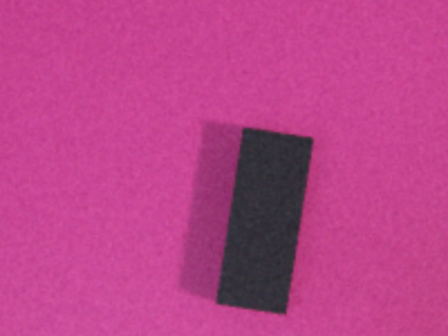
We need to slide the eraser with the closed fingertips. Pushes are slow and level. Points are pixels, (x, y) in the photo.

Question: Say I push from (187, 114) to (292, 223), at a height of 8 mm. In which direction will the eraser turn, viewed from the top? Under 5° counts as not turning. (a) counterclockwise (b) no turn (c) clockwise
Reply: c
